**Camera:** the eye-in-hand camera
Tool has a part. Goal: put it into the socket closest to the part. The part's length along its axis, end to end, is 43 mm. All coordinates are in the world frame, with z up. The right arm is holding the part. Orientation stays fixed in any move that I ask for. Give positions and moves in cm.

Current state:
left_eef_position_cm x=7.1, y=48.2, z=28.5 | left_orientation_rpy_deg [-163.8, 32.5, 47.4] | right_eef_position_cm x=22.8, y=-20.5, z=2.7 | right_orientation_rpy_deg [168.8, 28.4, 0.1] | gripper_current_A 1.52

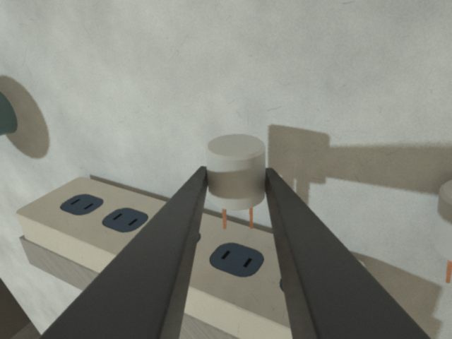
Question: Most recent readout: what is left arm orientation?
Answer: [-163.8, 32.5, 47.4]
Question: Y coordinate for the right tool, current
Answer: -20.5 cm
